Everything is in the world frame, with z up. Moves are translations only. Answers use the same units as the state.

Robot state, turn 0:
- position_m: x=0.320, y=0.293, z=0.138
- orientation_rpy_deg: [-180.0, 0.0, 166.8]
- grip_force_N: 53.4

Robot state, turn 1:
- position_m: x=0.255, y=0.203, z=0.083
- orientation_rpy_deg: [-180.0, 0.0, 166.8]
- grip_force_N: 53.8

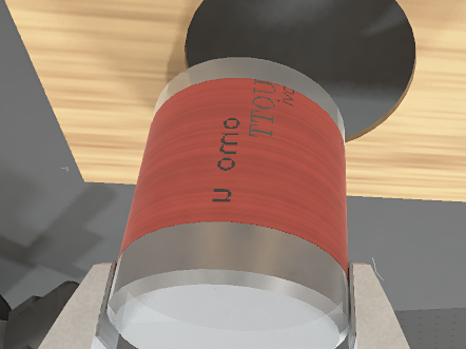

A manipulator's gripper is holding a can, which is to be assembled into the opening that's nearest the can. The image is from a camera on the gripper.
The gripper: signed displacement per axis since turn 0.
x=-0.065, y=-0.090, z=-0.055

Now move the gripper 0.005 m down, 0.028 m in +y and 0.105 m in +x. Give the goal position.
x=0.360, y=0.231, z=0.078

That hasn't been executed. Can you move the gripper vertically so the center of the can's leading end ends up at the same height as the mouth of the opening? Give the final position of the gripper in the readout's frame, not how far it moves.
x=0.255, y=0.203, z=0.076
